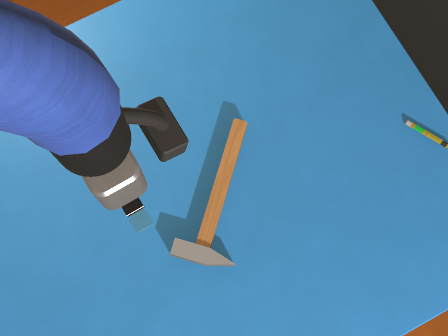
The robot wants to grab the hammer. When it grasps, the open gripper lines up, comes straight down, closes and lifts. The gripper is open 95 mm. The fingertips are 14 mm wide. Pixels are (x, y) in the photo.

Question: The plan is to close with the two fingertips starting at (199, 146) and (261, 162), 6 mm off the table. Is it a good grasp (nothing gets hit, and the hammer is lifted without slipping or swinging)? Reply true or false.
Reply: false
